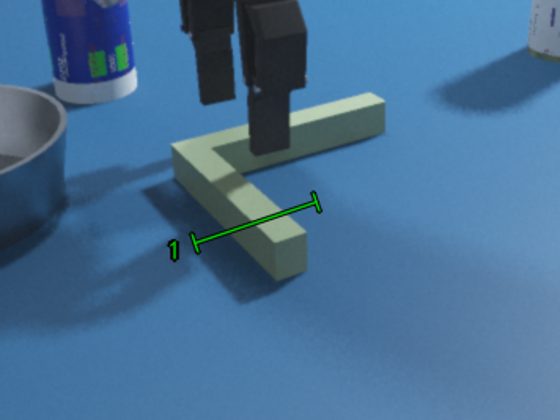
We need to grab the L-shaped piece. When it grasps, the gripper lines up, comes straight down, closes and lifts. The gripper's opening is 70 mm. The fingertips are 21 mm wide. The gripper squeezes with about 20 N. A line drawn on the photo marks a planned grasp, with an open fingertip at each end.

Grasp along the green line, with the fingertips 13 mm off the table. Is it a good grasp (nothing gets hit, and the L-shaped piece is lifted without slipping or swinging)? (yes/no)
yes
